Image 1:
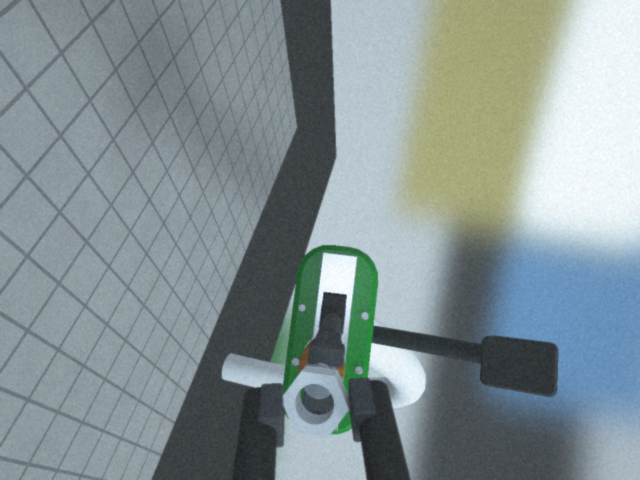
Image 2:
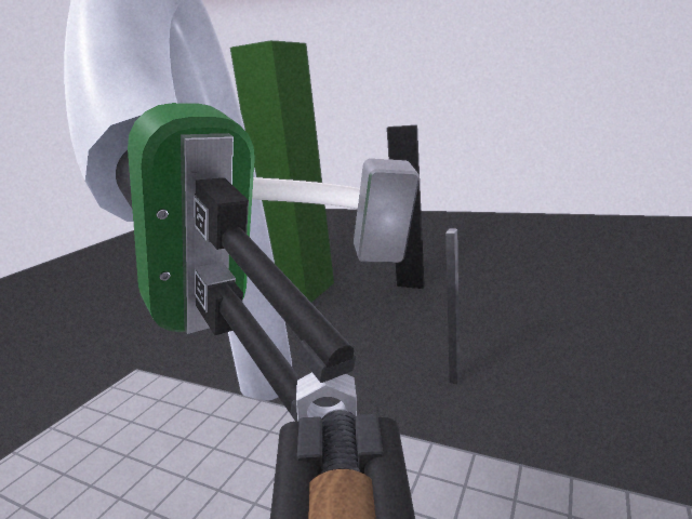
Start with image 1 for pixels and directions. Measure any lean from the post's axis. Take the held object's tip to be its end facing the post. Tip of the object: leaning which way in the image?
Right
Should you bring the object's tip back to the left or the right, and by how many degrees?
The left, 5°
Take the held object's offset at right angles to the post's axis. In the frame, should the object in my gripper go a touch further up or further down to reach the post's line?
up
